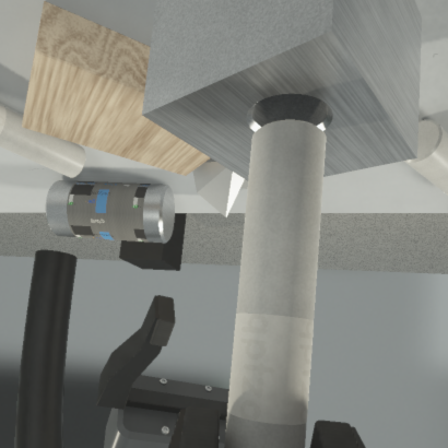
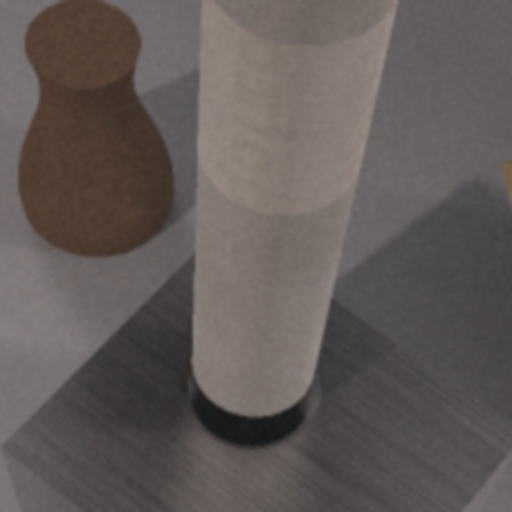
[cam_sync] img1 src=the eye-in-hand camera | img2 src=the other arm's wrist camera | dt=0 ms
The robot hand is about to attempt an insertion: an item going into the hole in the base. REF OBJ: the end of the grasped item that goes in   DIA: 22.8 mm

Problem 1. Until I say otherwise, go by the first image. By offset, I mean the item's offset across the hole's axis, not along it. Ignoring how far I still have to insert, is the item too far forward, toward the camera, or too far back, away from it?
It's too far forward.
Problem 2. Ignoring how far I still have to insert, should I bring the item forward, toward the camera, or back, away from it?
I should bring it back.
